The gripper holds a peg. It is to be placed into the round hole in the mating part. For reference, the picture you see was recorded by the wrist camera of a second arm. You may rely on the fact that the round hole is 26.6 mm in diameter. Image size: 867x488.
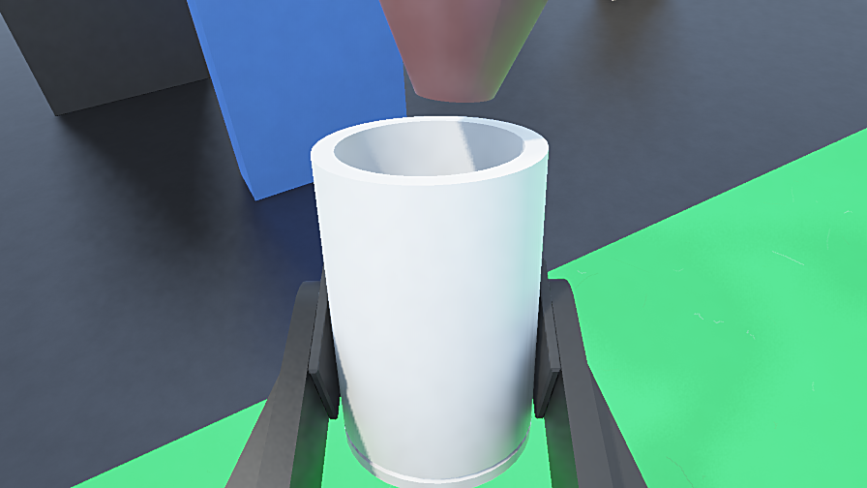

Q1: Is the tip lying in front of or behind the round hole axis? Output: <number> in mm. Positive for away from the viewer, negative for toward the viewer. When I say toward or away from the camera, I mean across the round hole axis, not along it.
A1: 0

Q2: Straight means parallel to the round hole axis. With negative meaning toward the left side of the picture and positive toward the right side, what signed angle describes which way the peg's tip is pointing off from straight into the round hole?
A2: -4°

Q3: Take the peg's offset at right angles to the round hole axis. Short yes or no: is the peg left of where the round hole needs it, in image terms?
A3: No
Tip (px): [454, 93]
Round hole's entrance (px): [429, 144]
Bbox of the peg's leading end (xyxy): [415, 85, 494, 102]
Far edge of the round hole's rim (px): [430, 120]
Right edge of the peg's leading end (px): [494, 95]
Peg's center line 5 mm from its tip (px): [457, 54]
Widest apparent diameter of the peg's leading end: 79 px
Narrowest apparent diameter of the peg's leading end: 16 px
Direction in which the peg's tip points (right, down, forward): [-0.05, 0.90, 0.44]
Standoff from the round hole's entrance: 7 mm
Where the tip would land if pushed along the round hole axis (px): [455, 144]
